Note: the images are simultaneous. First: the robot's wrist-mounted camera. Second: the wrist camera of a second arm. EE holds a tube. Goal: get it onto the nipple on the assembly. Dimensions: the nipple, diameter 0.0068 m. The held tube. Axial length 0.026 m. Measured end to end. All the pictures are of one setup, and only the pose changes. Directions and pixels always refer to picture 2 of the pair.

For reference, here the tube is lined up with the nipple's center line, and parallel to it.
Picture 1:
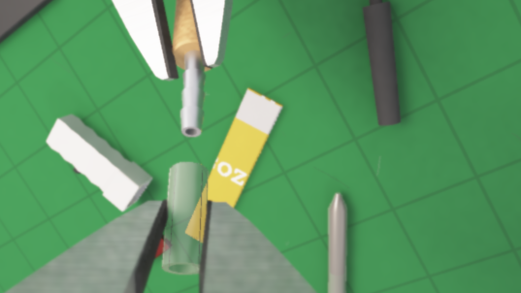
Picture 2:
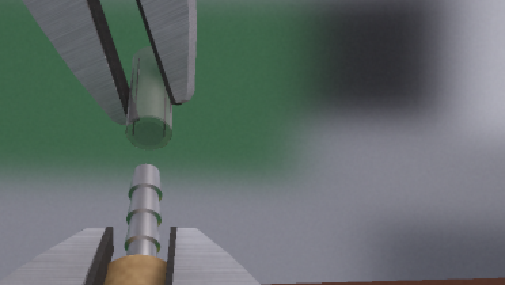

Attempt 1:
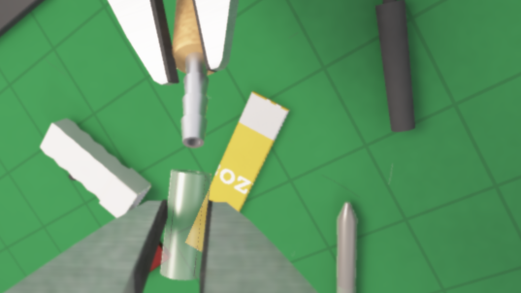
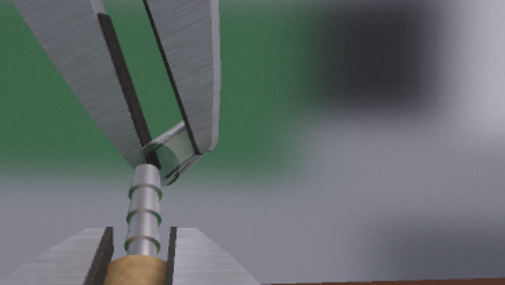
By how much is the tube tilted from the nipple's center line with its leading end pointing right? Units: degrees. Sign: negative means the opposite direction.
-21
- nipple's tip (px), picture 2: (146, 173)
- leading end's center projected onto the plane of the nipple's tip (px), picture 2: (157, 184)
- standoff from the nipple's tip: 6.0 mm

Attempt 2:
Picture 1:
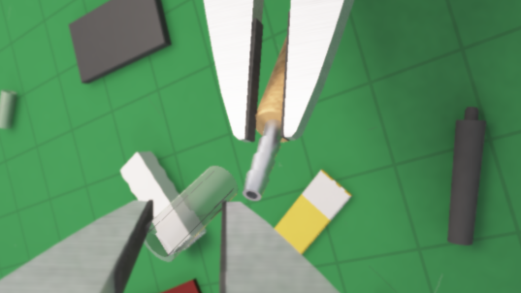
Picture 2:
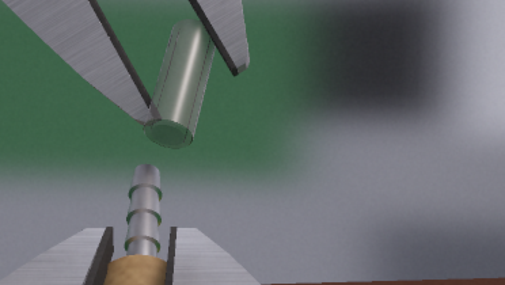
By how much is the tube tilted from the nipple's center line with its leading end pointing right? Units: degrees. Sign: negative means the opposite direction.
-11
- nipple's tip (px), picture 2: (146, 173)
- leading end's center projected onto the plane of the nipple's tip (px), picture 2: (167, 142)
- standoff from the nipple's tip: 2.0 mm

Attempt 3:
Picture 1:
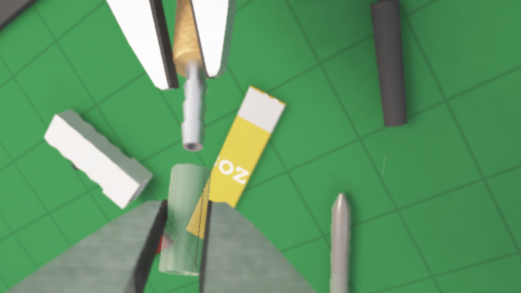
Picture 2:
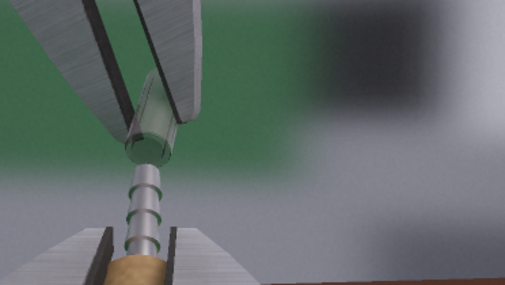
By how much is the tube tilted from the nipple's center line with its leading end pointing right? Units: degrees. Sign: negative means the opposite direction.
-8
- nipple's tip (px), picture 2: (146, 173)
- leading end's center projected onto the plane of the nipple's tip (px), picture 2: (146, 173)
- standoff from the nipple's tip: 6.7 mm

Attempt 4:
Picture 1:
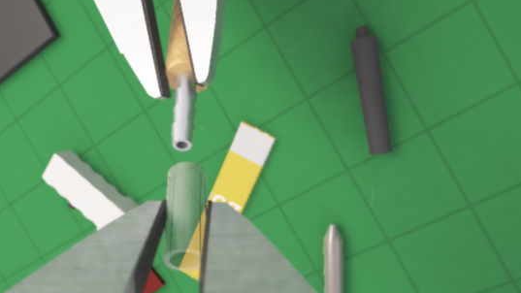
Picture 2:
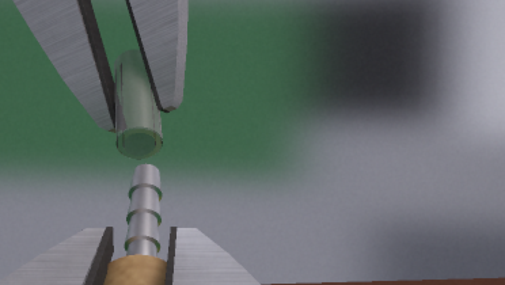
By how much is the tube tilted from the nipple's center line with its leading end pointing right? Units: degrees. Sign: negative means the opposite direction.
+5
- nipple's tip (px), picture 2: (146, 173)
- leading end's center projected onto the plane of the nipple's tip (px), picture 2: (137, 176)
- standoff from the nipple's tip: 9.7 mm

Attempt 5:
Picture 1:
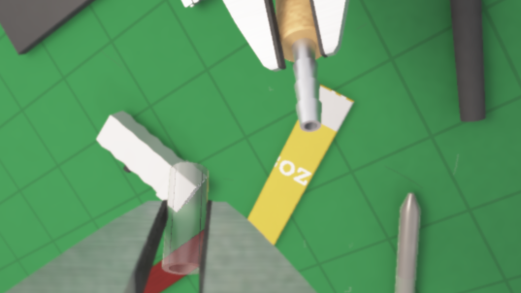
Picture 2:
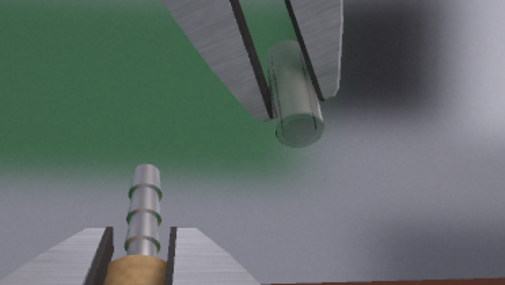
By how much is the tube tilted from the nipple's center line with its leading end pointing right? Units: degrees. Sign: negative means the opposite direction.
0
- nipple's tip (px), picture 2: (146, 173)
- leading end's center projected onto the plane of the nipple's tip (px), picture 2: (304, 156)
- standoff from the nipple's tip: 7.8 mm
